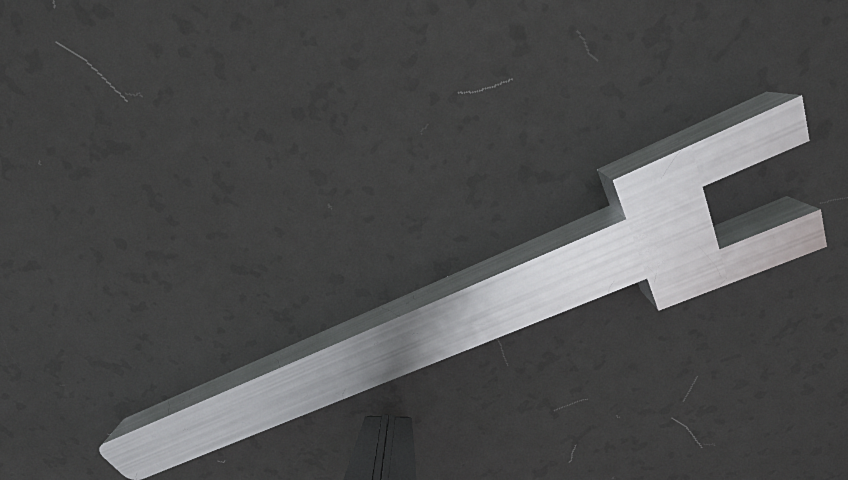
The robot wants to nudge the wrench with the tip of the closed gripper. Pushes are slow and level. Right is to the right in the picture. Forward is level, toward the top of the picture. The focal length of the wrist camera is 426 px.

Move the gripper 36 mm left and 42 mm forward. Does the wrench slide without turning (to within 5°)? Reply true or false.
false

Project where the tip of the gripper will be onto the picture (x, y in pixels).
[232, 290]

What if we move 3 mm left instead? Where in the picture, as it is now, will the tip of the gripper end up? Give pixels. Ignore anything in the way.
[378, 425]

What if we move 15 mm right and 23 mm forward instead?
[445, 358]

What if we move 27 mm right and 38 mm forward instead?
[499, 310]
